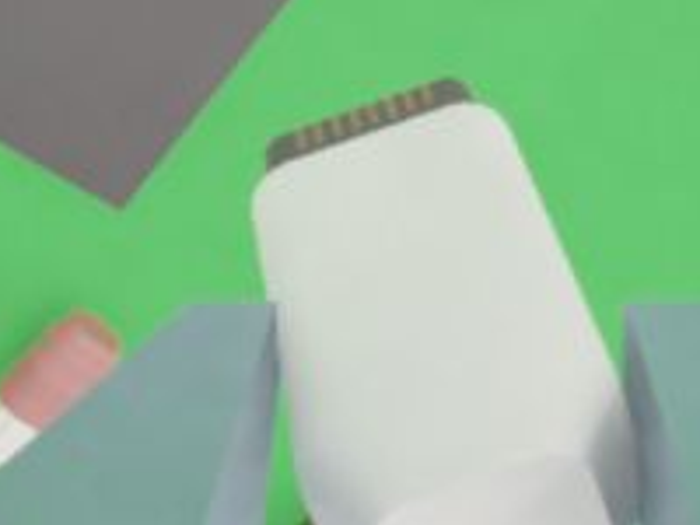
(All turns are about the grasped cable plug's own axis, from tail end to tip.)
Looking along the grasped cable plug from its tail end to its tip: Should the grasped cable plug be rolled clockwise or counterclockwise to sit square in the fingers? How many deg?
Clockwise, 18 degrees
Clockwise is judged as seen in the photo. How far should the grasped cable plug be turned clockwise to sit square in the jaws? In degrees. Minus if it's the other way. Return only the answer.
+18
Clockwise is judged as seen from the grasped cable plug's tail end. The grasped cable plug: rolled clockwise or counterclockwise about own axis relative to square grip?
Counterclockwise
